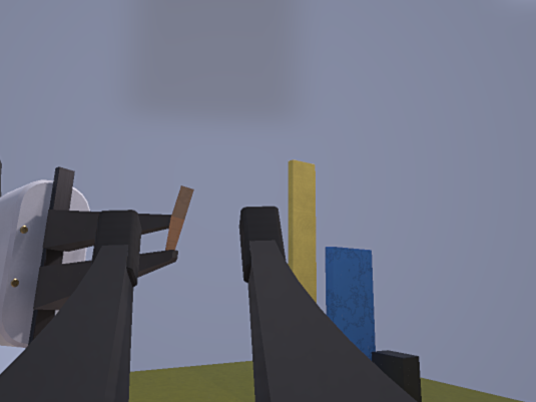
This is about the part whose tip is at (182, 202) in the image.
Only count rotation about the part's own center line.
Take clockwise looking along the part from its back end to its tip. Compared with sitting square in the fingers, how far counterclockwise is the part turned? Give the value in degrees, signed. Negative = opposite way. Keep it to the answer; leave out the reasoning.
14

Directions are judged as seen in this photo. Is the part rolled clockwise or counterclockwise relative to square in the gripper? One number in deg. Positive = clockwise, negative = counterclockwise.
14

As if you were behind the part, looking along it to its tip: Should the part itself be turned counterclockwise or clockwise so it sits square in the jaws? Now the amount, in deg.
Clockwise, 14 degrees

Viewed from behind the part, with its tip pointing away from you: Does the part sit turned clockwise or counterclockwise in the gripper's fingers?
Counterclockwise
